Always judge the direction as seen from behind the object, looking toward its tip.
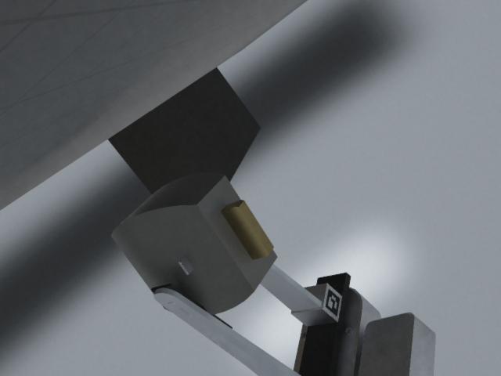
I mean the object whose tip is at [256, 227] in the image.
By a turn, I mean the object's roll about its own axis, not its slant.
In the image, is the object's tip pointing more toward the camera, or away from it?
Toward
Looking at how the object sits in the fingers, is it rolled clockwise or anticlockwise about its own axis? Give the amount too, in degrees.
Anticlockwise, 20°
